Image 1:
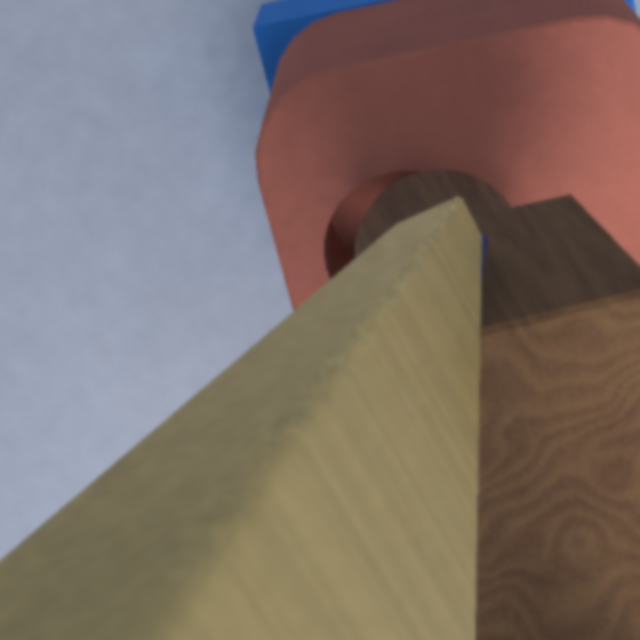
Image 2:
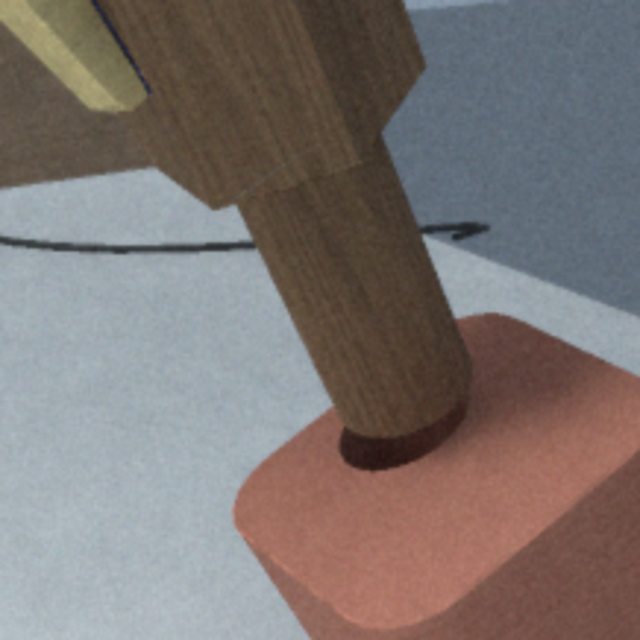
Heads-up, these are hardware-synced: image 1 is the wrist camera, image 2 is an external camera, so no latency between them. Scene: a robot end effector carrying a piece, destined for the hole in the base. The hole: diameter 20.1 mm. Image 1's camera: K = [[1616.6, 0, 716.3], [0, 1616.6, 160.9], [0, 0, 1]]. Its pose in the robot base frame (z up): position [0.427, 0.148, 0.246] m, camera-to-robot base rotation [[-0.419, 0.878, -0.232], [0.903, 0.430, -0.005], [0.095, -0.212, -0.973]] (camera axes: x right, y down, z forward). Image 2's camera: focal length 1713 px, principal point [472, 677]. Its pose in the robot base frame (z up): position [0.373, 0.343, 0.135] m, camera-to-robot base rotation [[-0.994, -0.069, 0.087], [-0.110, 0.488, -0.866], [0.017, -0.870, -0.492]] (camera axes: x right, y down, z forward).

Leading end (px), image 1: [439, 250]
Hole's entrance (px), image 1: [407, 249]
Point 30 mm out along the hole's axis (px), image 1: [413, 338]
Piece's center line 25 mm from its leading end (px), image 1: [473, 312]
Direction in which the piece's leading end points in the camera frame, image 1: [-0.30, -0.21, 0.93]
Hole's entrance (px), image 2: [403, 421]
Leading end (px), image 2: [404, 386]
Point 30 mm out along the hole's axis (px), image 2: [308, 248]
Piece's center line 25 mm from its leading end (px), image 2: [339, 240]
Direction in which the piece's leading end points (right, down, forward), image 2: [0.29, 0.61, 0.73]
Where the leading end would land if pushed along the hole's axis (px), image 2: [424, 425]
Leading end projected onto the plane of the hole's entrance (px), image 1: [437, 232]
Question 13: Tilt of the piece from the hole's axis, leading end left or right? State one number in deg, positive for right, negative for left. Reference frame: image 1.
-6
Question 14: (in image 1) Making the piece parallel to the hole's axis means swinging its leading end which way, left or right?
Right
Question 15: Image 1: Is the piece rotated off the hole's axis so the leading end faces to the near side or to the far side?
Far side
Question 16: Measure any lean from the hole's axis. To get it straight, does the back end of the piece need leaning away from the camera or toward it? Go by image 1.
Away from the camera
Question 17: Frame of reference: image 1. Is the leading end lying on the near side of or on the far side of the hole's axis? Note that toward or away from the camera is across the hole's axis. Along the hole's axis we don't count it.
Near side
